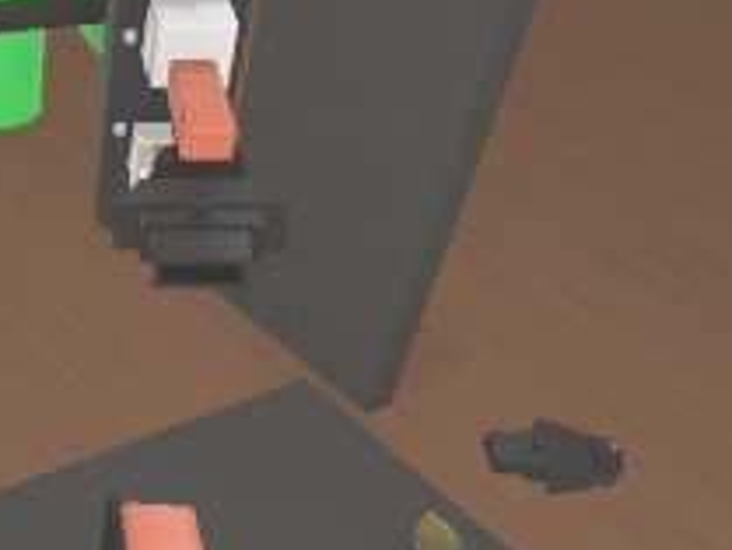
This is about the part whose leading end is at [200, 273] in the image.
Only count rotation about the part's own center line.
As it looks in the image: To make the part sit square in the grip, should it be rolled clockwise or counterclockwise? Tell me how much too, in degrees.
clockwise, 4.3°
